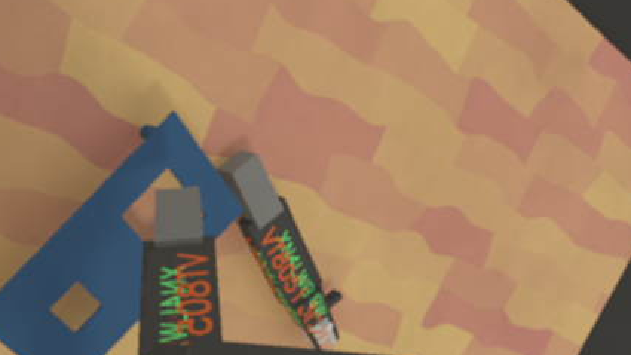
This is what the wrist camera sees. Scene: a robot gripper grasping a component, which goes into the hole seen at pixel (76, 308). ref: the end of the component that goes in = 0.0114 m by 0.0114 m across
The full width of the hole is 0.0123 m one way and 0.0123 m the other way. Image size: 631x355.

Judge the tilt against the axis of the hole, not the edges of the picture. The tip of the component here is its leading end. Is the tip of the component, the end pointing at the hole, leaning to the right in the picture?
Yes

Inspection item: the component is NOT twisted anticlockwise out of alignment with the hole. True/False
True

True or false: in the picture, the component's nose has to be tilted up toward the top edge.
False

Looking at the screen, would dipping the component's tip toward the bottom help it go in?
Yes

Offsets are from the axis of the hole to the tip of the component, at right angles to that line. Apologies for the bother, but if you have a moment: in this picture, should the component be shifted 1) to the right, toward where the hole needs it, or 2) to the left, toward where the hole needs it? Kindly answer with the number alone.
2

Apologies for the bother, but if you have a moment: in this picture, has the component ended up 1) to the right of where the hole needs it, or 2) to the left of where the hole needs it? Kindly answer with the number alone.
1

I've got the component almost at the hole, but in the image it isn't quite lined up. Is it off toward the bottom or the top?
top
